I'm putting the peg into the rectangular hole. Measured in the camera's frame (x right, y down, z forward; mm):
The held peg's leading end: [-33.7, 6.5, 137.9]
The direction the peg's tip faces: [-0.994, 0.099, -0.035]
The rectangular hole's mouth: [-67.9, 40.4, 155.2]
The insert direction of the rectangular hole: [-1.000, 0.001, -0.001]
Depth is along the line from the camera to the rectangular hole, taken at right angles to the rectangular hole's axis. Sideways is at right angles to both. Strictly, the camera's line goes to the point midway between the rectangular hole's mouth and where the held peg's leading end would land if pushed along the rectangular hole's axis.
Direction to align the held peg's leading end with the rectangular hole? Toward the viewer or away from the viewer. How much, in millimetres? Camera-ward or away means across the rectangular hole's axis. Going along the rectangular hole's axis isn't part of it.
22.5 mm away
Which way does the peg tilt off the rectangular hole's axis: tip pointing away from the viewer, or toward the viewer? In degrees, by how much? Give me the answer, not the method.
1° toward
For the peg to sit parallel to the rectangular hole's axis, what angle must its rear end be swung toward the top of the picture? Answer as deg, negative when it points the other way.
-6
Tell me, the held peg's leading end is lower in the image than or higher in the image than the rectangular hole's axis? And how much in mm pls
30.7 mm higher
